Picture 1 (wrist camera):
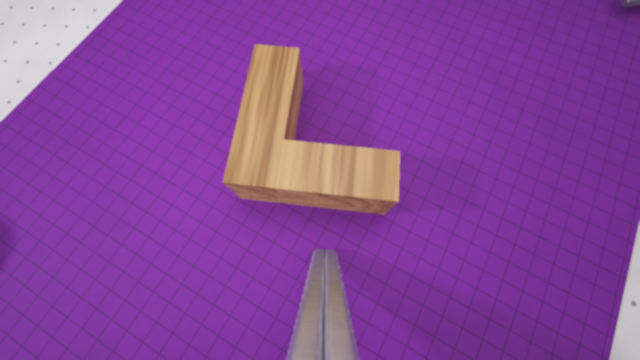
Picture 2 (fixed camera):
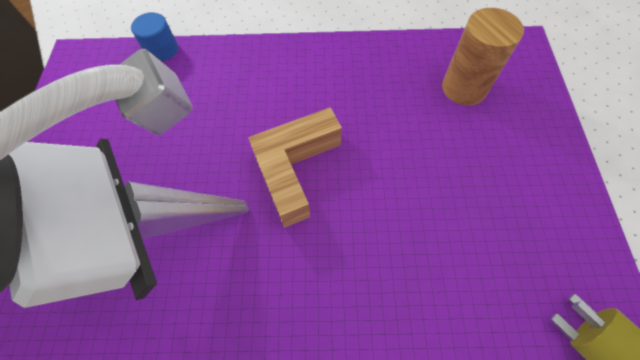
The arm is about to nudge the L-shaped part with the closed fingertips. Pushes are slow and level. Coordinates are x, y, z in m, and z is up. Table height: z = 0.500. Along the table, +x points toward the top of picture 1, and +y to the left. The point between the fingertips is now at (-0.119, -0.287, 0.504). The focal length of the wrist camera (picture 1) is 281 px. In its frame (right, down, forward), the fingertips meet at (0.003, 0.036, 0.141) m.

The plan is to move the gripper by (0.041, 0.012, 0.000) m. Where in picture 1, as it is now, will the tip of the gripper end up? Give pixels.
(303, 175)

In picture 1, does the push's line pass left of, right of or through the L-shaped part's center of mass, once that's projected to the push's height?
Through it

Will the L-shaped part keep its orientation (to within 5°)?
Yes.
